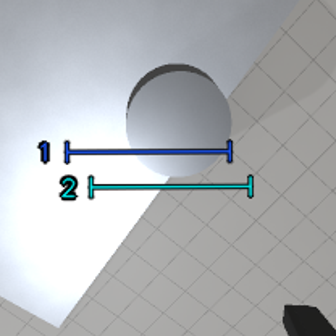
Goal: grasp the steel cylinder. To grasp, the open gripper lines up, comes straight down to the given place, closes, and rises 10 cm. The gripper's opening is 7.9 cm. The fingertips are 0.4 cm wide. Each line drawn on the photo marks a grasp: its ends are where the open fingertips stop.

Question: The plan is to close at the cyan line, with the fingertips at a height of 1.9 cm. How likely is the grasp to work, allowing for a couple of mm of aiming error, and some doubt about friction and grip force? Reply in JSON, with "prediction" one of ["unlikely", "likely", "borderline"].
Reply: {"prediction": "unlikely"}
